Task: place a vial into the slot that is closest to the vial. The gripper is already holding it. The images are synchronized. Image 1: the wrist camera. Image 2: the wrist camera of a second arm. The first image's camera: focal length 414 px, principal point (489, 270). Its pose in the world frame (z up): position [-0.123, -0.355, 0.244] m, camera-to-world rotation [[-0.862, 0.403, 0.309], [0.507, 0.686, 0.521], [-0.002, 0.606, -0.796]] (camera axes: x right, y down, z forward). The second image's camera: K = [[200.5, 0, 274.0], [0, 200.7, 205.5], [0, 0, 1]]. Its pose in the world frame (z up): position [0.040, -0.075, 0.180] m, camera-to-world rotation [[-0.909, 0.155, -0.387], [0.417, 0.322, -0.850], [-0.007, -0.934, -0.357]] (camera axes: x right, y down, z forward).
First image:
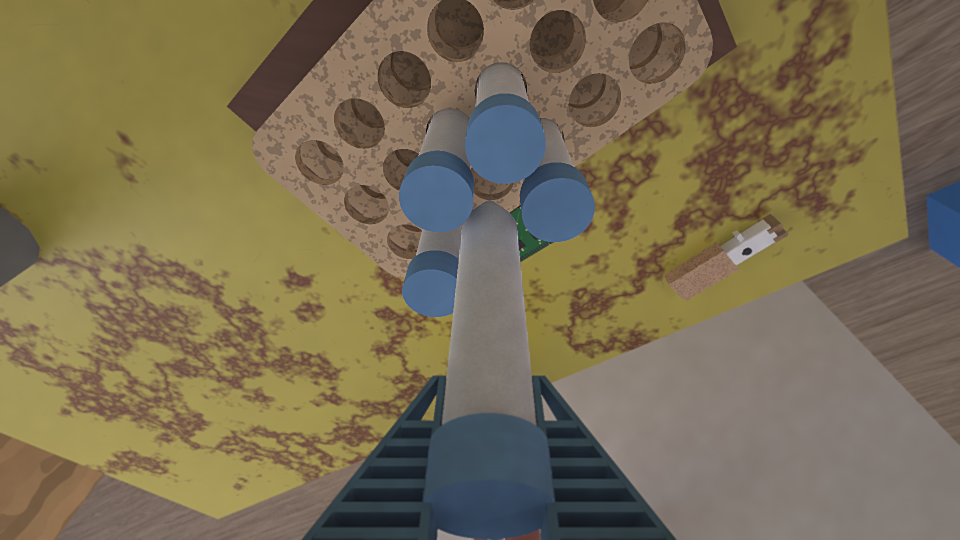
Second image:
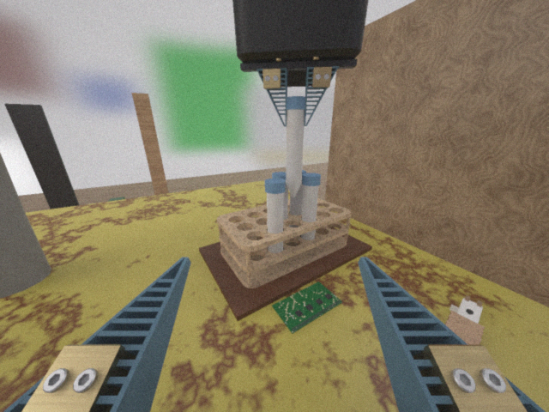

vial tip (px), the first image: (489, 205)
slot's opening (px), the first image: (490, 179)
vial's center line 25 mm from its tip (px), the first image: (489, 240)
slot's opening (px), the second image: (293, 223)
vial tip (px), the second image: (293, 196)
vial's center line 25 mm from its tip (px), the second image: (293, 177)
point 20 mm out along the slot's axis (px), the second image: (293, 209)
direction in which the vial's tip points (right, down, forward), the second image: [0.01, 0.93, 0.36]
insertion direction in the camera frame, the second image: [0.01, 0.93, 0.36]
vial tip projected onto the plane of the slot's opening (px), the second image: (292, 222)
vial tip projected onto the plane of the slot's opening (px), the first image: (489, 167)

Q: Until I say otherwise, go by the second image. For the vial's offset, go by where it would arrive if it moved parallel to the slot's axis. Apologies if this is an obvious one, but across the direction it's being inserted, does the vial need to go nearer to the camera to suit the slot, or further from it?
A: nearer

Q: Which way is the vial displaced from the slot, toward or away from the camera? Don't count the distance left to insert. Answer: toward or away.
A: away

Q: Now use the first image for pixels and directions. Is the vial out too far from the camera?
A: No

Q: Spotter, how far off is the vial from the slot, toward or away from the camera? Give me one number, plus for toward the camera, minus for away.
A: +5.8 mm
